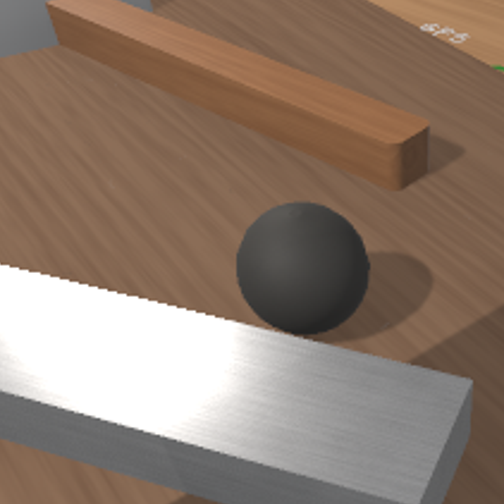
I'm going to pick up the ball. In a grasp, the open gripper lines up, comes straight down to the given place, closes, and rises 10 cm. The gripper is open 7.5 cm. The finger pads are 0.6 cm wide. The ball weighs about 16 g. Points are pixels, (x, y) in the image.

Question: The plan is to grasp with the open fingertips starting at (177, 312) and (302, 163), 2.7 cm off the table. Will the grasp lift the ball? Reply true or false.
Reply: false
